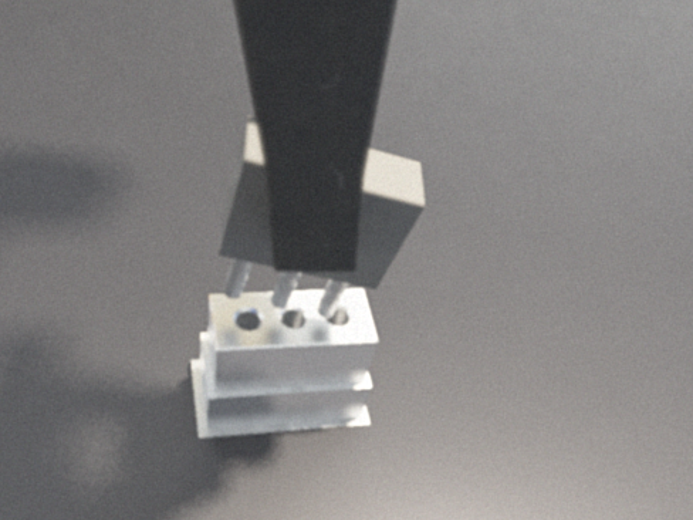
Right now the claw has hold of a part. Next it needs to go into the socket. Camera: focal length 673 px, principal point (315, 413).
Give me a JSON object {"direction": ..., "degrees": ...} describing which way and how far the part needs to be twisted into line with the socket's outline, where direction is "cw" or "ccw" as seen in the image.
{"direction": "ccw", "degrees": 10}
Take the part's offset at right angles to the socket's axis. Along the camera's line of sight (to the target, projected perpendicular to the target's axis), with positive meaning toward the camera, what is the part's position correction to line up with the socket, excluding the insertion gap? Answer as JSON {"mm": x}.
{"mm": -1.3}
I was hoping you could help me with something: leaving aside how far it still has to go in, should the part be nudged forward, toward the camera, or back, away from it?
back
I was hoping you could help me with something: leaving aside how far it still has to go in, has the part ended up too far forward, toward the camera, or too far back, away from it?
forward
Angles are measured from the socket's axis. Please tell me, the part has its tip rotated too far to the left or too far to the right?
Too far to the left.
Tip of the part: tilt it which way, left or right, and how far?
9° to the right
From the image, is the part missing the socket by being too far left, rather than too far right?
Yes
